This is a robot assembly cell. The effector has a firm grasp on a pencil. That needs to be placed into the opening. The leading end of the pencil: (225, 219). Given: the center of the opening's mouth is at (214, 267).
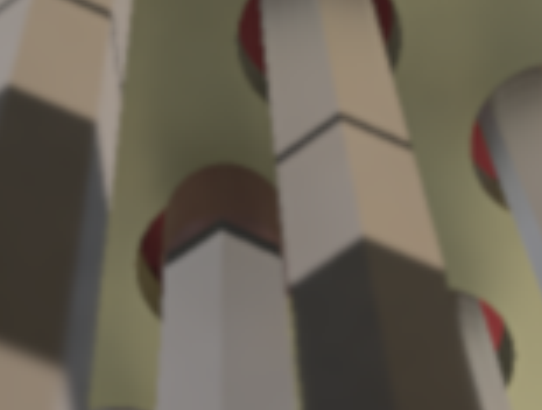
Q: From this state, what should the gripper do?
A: Swing the pencil's tail end 2 deg away from the viewer, pivoting on its leading end. Shift the pencil 4 mm away from the viewer. Then slide it straight in.
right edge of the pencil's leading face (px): (271, 218)
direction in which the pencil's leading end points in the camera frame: [-0.03, -0.43, 0.90]
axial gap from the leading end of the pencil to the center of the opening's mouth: 0 mm
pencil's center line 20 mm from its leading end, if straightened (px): (228, 326)
